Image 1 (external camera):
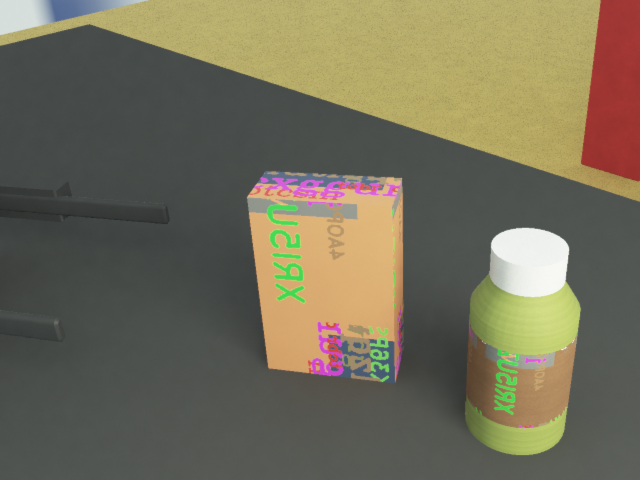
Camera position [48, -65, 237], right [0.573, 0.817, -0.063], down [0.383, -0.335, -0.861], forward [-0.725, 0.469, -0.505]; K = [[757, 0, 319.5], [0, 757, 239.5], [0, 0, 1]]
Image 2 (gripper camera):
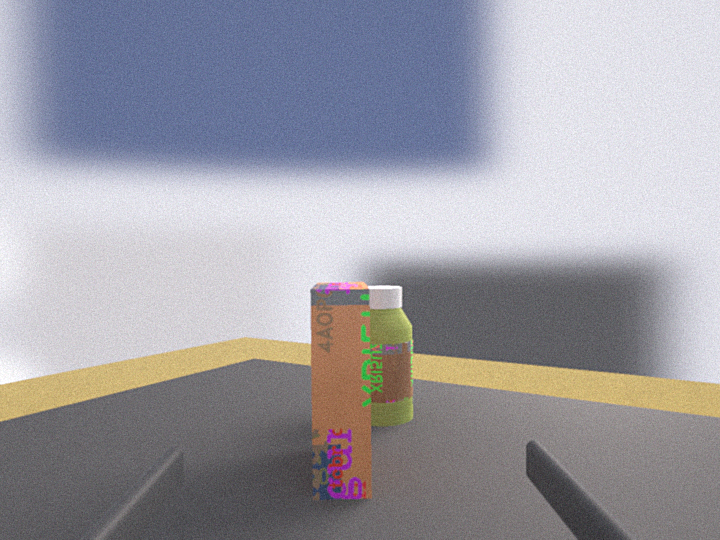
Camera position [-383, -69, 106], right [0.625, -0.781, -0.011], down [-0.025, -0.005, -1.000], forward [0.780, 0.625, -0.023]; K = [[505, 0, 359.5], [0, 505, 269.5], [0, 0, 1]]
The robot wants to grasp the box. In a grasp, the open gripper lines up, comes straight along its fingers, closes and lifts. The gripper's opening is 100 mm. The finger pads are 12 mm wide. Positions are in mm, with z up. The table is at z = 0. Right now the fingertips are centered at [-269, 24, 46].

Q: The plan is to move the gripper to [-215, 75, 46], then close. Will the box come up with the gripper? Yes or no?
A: No
